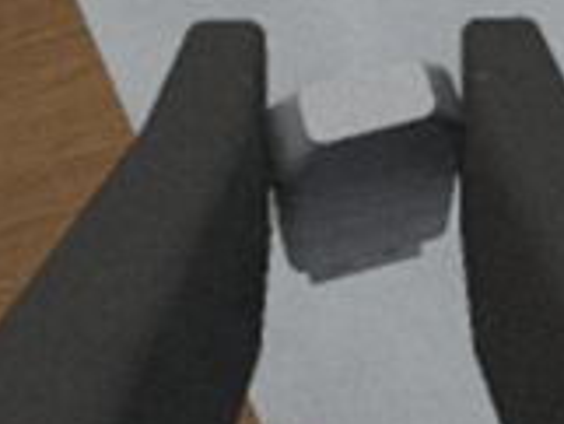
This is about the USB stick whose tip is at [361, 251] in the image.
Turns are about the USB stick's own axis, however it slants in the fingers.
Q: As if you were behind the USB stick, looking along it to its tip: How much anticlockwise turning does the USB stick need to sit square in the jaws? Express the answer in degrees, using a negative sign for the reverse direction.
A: -15

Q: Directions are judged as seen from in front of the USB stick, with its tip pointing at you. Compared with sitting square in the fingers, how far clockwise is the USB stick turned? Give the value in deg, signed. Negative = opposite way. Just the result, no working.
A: 15

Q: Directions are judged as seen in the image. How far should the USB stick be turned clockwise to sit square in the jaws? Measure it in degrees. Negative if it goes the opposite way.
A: 15

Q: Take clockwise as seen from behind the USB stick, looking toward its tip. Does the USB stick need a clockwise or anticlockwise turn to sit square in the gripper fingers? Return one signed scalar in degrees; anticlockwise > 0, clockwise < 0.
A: -15
